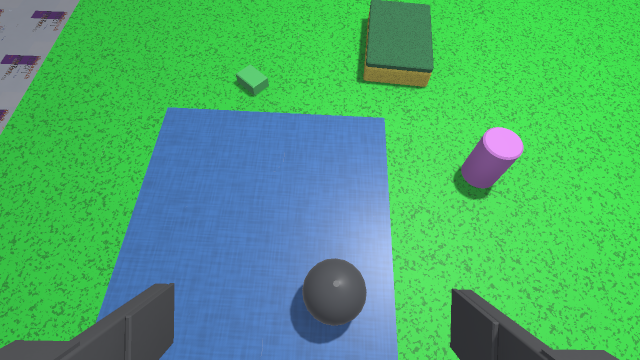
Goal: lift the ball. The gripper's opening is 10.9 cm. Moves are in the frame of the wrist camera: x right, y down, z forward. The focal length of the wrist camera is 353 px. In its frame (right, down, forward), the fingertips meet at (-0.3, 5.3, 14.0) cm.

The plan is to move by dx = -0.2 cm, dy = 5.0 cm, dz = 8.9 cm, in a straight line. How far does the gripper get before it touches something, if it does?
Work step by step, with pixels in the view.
Path of the gripper's tip: (313, 315) to (312, 339)
Height above the table: 11.3 cm to 1.1 cm
Nothing is in the way.
Answer: All the way

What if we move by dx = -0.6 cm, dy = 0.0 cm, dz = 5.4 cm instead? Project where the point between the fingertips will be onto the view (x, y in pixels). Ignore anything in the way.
(303, 277)

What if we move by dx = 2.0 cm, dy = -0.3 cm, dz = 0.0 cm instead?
(362, 306)
